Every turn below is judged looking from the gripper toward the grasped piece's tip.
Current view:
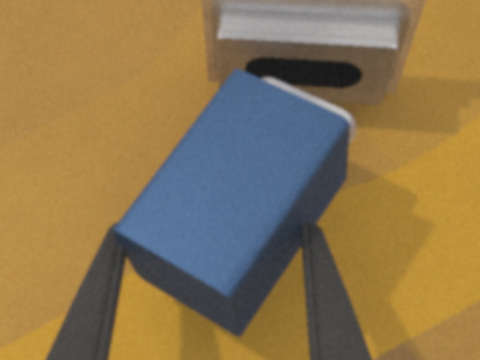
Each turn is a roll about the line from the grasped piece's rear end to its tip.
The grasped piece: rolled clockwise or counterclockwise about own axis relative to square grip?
counterclockwise
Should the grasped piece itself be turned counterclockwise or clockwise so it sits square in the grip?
clockwise
